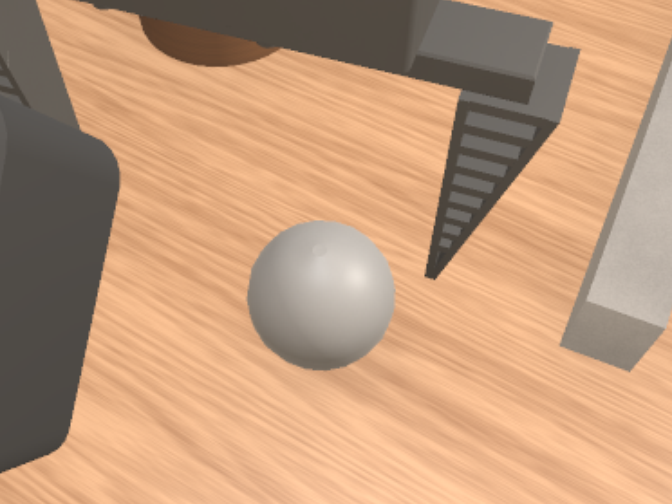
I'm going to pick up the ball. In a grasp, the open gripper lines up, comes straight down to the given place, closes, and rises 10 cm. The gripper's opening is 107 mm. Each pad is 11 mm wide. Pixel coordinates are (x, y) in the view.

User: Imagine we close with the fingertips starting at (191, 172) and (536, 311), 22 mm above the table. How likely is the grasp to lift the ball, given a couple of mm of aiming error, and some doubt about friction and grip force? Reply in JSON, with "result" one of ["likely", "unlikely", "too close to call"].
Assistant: {"result": "unlikely"}
